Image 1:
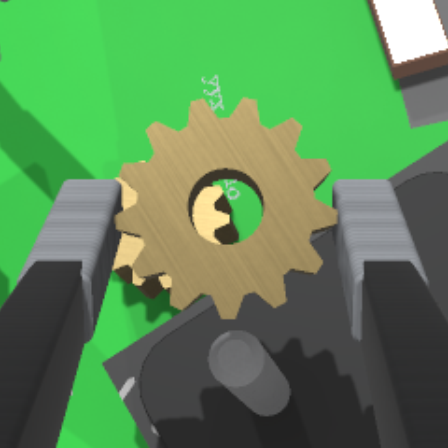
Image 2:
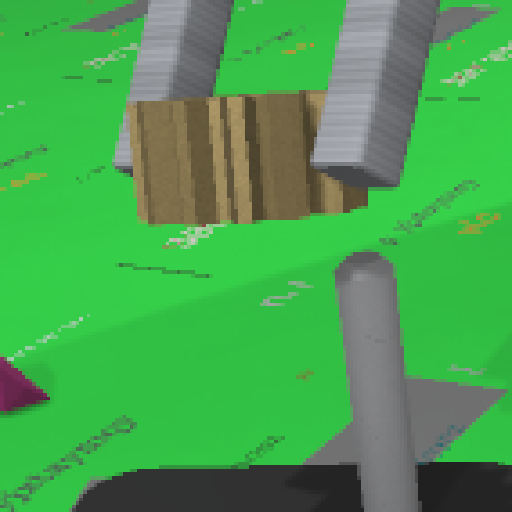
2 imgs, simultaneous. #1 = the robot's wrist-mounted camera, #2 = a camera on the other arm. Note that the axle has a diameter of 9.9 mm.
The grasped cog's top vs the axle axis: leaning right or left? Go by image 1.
right
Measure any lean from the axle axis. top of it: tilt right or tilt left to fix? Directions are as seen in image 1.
left
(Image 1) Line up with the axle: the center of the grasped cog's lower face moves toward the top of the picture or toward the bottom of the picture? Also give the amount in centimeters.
2.2 cm down
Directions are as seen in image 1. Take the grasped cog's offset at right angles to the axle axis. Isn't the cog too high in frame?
Yes
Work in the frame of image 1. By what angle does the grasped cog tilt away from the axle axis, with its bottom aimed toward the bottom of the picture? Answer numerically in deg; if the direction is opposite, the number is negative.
-12
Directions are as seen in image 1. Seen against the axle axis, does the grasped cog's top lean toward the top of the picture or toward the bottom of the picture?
down
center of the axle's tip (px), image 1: x=234, y=356
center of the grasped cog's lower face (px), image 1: x=227, y=214
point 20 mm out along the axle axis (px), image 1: x=217, y=337
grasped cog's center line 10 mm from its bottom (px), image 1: x=226, y=209
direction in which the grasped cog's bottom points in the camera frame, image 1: [0.00, 0.13, 0.99]
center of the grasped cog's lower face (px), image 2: x=254, y=212
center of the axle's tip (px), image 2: x=362, y=257
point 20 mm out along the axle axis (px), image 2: x=348, y=135
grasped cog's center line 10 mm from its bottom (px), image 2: x=248, y=143
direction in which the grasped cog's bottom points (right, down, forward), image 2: [0.06, 0.95, 0.29]
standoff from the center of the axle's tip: 1.4 cm
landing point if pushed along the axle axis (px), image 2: x=267, y=303
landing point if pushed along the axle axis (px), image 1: x=239, y=235
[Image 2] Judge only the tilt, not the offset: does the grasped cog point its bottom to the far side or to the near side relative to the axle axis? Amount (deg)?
14 degrees to the near side
